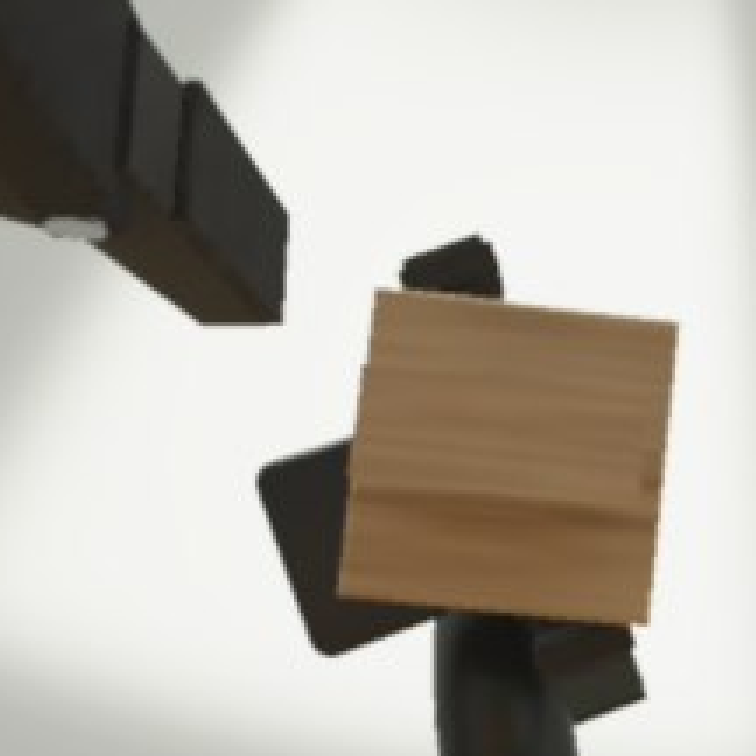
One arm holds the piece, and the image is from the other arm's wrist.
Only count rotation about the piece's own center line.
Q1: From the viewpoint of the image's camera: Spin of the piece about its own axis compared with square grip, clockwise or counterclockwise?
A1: clockwise
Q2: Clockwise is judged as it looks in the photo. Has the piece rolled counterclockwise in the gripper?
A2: no
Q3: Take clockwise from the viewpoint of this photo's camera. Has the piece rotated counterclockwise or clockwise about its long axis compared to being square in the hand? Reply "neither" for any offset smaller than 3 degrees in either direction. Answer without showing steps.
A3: clockwise
